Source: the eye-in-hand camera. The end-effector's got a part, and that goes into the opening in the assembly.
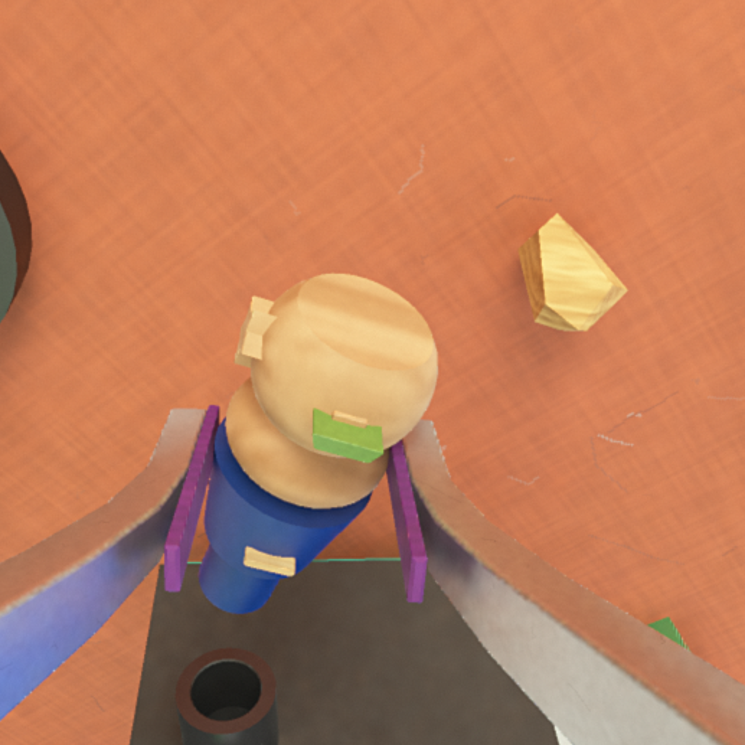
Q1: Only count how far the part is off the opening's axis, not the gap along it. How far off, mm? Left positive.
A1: -2.8 mm
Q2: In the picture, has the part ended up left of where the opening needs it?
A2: No
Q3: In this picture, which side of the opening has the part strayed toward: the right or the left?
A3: It has strayed toward the right.
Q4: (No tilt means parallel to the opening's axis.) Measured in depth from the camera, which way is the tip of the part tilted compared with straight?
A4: Away from the camera
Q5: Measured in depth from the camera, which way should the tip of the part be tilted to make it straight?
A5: Toward the camera
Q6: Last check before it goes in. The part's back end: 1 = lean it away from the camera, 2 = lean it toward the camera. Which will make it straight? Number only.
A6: 1
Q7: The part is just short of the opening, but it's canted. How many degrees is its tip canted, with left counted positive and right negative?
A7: +19°
